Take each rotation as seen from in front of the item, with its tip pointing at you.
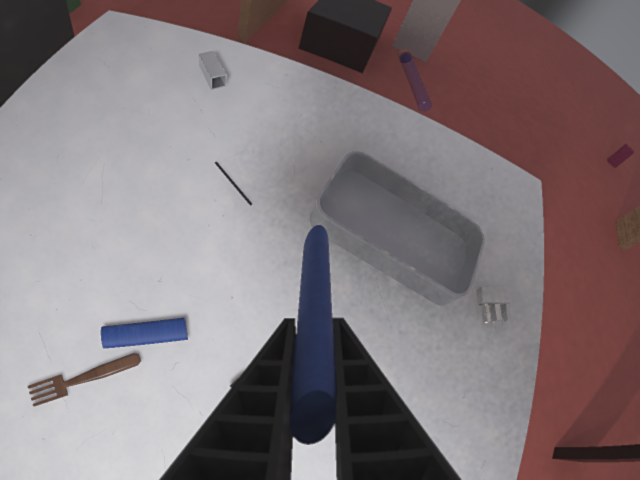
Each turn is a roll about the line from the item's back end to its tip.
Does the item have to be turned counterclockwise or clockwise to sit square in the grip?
clockwise
